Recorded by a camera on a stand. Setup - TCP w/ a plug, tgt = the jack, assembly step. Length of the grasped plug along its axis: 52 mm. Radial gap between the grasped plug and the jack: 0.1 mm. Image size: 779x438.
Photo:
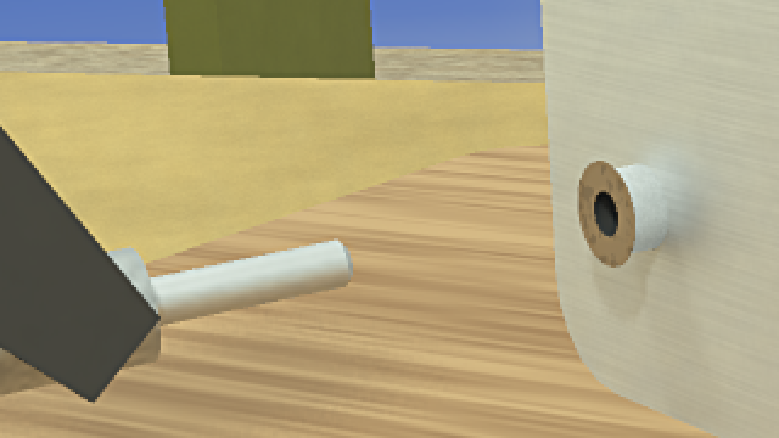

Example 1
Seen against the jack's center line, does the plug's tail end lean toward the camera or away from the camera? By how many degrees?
away, 6 deg

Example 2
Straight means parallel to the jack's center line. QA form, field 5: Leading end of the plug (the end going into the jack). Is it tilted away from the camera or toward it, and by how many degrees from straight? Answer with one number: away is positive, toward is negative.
-6°

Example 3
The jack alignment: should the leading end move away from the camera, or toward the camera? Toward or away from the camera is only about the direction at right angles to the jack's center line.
away

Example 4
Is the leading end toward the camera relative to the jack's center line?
yes

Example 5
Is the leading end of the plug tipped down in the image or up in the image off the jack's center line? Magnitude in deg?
up, 1 deg

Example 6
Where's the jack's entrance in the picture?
[606, 214]

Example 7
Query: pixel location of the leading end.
[346, 262]

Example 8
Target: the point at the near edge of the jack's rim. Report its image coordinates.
[618, 211]

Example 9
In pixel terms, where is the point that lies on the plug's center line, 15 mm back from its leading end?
[176, 297]

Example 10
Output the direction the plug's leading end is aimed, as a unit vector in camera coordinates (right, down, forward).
[0.91, -0.20, 0.36]

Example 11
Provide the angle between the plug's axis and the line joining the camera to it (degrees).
71 deg

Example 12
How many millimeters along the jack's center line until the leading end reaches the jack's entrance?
27.4 mm

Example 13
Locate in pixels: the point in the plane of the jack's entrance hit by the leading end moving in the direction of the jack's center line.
[621, 209]

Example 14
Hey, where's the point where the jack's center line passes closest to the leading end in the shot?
[333, 266]

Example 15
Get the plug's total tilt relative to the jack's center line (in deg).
6 deg

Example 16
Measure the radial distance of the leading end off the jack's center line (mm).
2.8 mm
